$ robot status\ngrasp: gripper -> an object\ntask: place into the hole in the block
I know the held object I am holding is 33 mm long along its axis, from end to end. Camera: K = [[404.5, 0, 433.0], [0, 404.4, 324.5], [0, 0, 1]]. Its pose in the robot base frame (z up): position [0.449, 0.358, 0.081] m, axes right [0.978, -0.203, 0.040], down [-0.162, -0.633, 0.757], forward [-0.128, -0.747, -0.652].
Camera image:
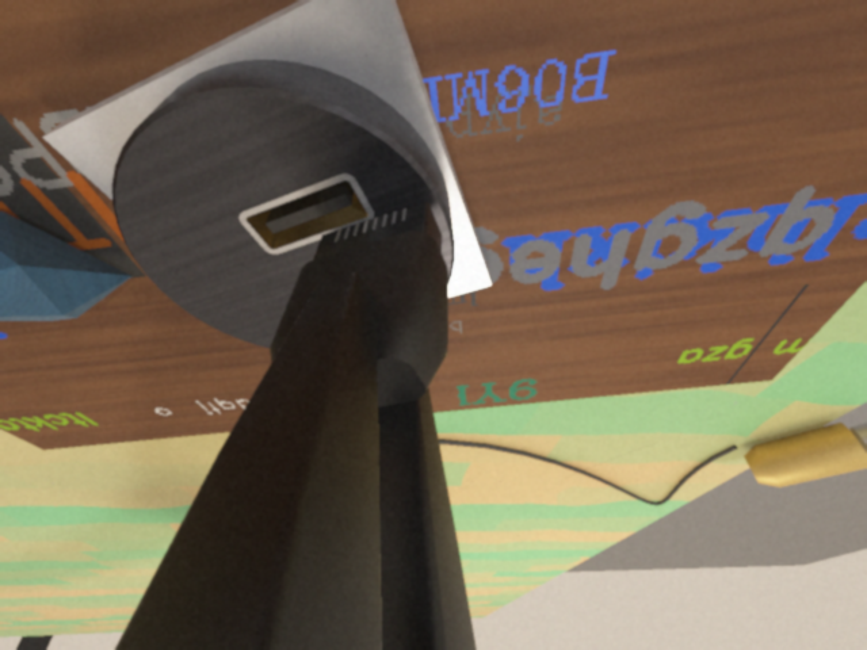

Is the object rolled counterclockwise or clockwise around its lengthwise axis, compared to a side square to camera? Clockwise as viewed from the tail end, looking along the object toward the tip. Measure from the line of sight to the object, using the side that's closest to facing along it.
Counterclockwise

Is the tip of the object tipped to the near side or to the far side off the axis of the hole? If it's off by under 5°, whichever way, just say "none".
none

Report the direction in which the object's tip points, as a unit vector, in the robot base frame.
[0.06, -0.06, -1.00]

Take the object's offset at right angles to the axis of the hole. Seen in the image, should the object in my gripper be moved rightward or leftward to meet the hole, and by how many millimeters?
Leftward, 13 mm

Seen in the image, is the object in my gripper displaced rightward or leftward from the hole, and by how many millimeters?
Rightward, 13 mm

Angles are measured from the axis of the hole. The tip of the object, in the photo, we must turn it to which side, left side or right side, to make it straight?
left

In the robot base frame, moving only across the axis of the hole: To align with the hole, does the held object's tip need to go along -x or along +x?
-x

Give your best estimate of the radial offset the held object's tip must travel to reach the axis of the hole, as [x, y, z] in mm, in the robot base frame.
[-12.5, 4.6, 0.0]
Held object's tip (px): (381, 235)
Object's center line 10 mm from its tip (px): (374, 271)
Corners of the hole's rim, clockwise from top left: (243, 217), (347, 178), (369, 216), (271, 250)
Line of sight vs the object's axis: 35°
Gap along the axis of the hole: 3 mm
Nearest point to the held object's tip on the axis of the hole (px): (304, 228)
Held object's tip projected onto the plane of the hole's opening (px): (382, 224)
